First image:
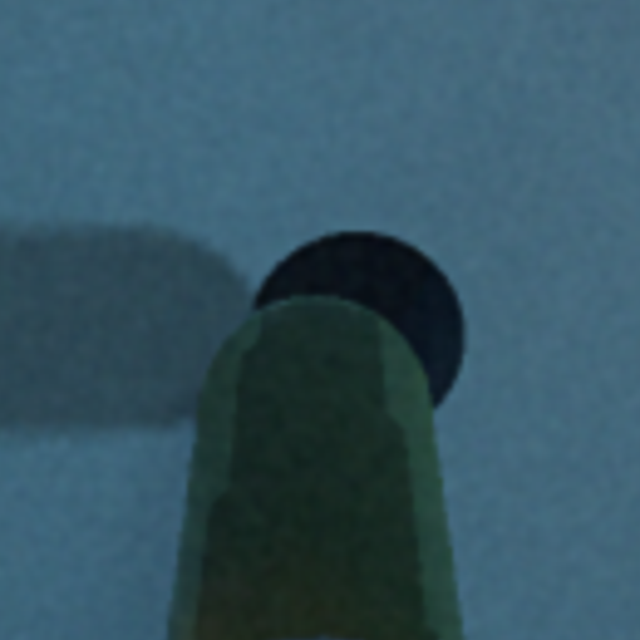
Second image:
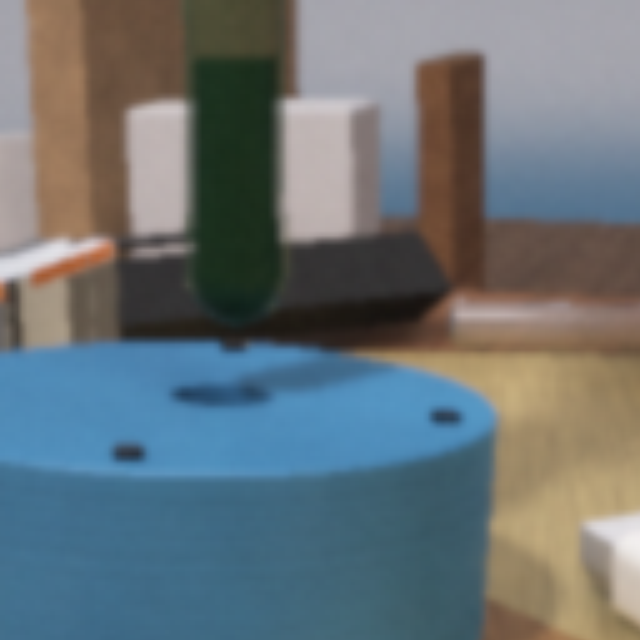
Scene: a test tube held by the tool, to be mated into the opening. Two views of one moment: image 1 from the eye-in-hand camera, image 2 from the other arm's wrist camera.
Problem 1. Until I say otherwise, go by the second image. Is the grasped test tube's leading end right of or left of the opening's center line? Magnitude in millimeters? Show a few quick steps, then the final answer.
Tip at (237, 322), opening at (221, 395)
Gap along the axis ≈ 12.0 mm
Pushed straight in, it lands at (235, 392)
Its miss has a component of 13.4 px right
Scale that way ≈ 5.96 px/mm
Offset = 13.4 / 5.96 = 2.2 mm
So: Right, 2.2 mm

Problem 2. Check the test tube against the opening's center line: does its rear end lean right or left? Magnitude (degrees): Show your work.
Tip at (237, 322)
50 mm back along its center line: (234, 25)
If it were straight, that would be at (248, 25)
The difference has a component of 13.9 px left
At about 6.12 px/mm, that's 13.9 / 6.12 = 2.3 mm
Its rear end leans asin(2.3 / 50) = 3° that way, so its tip points right
So: Left, 3°

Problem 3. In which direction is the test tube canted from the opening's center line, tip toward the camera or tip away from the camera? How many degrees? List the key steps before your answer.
If it were straight, the test tube would be seen about 80° from end-on
It's seen about 84° from end-on
Its rear end leans 84 - 80 = 4° away from the camera, so its tip points toward the camera
So: Toward, 4°

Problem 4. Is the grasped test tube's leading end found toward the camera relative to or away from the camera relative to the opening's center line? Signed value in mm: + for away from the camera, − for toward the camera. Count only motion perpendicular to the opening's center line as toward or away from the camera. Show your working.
The second image: tip at (237, 322), opening at (221, 395)
The first image: tip at (315, 376), opening at (356, 339)
Let g be the gap along the axis, d the offset away from the second image's camera, and s the offset to the right in the second image
s ≈ 2.3 mm
In the second image it looks 12.3 mm out along the axis: 0.98 g + 0.21 d = 12.3
In the first image it looks -3.5 mm across the axis (right is positive): -0.89 d - 0.45 s = -3.5
Solving: g = 12.0 mm, d = 2.8 mm
So: 2.8
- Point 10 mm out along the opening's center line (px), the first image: (361, 371)
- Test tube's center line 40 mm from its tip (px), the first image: (315, 599)
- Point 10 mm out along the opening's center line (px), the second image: (223, 337)
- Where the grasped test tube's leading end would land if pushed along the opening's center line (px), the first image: (311, 337)

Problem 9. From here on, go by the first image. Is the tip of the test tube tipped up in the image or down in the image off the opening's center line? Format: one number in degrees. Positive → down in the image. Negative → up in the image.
-4

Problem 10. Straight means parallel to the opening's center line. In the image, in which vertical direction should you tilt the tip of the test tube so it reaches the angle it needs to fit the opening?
Down
